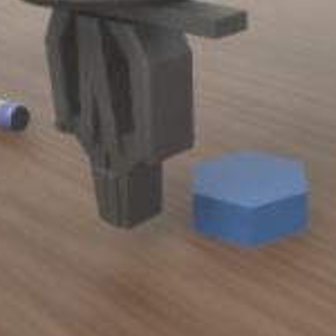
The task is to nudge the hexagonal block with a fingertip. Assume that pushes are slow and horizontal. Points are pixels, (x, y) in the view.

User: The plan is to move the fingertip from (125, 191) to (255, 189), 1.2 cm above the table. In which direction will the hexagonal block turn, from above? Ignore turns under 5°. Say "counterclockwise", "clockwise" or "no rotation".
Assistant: no rotation

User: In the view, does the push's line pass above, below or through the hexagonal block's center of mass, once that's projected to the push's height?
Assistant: Through it

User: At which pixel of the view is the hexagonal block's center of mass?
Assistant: (249, 196)

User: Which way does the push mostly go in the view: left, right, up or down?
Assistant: right
